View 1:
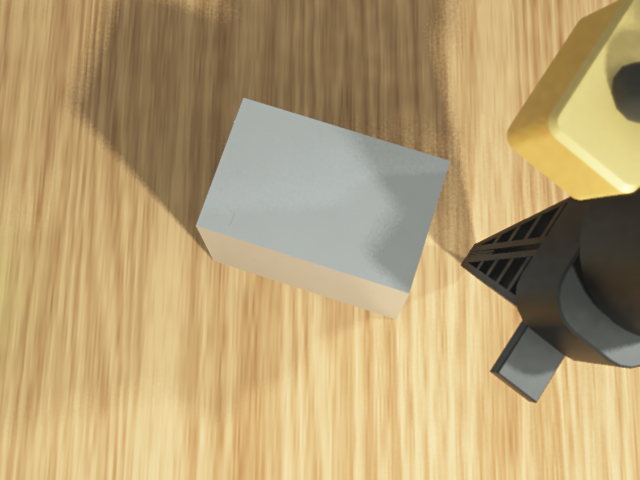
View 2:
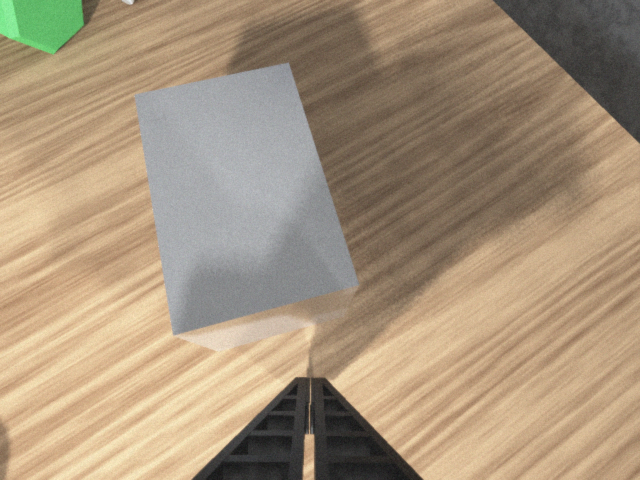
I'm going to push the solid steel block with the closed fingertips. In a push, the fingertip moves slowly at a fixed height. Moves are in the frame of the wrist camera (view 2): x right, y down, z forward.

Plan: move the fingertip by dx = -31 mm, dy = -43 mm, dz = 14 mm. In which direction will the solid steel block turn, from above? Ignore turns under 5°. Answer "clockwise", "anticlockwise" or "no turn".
clockwise

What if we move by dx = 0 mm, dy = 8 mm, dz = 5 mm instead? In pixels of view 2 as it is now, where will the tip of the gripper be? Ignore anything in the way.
(310, 406)

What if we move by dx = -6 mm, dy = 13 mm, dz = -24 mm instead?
(288, 456)

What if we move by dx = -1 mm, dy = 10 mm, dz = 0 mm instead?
(307, 416)

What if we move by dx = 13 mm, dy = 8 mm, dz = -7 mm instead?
(345, 420)

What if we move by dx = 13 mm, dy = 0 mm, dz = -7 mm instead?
(346, 398)
